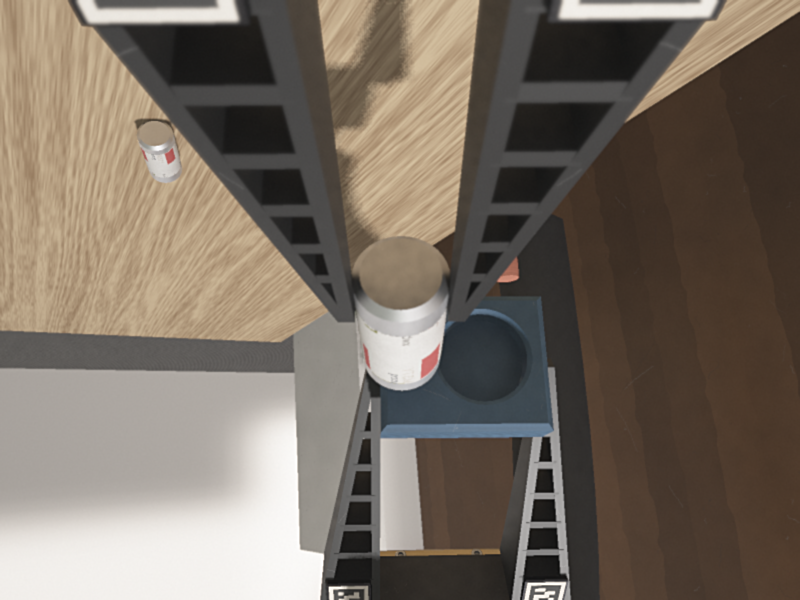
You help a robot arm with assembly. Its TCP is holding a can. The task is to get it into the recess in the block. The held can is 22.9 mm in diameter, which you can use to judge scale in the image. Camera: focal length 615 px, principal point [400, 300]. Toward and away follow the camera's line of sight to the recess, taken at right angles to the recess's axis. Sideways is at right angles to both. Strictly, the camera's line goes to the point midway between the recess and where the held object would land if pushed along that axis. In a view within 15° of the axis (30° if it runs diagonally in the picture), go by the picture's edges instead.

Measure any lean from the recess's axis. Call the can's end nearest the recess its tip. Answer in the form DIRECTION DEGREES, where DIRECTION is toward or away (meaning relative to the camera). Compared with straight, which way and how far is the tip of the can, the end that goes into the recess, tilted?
toward 6

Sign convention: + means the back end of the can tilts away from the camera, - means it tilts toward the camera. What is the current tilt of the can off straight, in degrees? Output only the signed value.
+6

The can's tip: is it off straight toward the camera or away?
Toward, by 6°.

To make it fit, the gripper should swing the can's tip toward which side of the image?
Left

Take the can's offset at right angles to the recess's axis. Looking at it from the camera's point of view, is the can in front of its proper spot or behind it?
front

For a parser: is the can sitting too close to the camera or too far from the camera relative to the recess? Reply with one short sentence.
It is too close to the camera.

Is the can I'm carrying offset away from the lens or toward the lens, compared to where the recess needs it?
It's offset toward the lens.

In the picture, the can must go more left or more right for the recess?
More right

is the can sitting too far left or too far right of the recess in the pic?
too far left

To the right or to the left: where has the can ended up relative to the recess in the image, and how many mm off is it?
To the left, 23 mm
